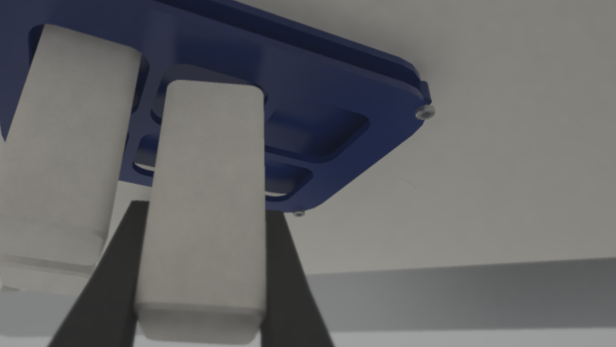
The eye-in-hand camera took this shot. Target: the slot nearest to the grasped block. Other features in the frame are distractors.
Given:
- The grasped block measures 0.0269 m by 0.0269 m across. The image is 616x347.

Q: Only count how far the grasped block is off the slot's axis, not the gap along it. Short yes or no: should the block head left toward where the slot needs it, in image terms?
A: Yes
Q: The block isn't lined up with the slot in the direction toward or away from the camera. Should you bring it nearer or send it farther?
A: Farther
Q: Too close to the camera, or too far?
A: Too close.
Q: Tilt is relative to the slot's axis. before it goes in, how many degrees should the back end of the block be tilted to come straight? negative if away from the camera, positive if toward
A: -5.3°
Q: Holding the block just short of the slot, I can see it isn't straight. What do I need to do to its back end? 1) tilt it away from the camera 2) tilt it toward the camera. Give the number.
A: 1
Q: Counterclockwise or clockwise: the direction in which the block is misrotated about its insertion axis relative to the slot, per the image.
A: counterclockwise
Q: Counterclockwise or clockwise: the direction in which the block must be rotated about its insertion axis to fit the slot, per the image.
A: clockwise
